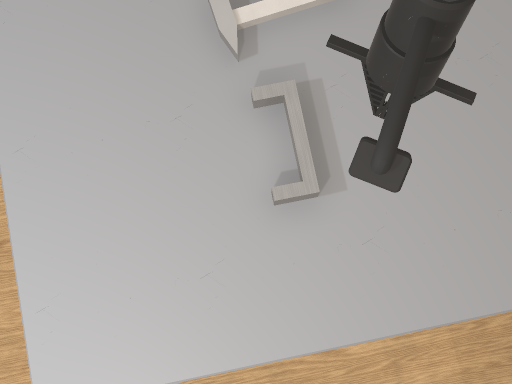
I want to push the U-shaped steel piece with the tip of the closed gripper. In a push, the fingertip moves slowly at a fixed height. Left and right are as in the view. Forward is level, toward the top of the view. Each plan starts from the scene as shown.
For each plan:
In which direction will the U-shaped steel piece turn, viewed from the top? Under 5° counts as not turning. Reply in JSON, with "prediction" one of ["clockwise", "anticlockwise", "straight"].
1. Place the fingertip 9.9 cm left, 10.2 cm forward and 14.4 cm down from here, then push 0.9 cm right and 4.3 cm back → {"prediction": "straight"}
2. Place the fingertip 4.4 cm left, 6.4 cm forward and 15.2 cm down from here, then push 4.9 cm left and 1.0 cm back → {"prediction": "anticlockwise"}
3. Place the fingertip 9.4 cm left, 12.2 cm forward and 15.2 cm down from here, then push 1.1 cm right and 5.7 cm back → {"prediction": "straight"}
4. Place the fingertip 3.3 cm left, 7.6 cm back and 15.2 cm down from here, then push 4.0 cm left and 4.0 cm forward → {"prediction": "clockwise"}
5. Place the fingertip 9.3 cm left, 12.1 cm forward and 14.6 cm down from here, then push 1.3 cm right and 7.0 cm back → {"prediction": "straight"}
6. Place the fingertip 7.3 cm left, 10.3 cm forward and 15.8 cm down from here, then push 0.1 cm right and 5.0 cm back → {"prediction": "straight"}
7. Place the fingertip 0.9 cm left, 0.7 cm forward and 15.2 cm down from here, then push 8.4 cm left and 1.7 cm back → {"prediction": "clockwise"}
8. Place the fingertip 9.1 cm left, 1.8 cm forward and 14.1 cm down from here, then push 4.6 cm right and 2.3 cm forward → {"prediction": "clockwise"}
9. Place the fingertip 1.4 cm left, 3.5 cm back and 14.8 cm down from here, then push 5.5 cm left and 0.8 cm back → {"prediction": "clockwise"}
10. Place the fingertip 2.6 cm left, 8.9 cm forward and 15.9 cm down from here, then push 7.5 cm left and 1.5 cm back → {"prediction": "anticlockwise"}
